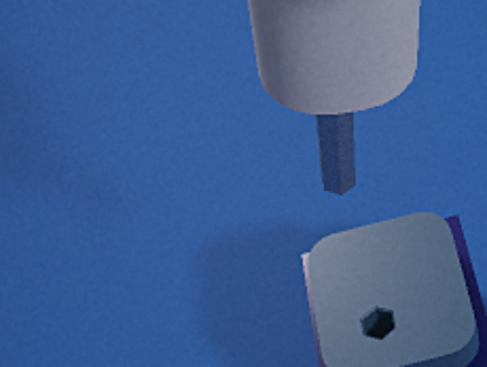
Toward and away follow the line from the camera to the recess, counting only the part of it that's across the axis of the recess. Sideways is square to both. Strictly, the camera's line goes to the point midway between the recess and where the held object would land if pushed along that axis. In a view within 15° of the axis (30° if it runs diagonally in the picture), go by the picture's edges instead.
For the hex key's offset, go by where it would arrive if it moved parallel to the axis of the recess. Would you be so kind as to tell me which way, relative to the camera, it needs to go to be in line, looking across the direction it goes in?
Toward the camera
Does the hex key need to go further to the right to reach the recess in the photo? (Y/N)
N
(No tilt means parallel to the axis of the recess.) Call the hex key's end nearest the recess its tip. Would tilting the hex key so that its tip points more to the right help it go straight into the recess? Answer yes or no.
yes
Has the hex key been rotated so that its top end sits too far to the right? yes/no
yes
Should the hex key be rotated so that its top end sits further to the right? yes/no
no
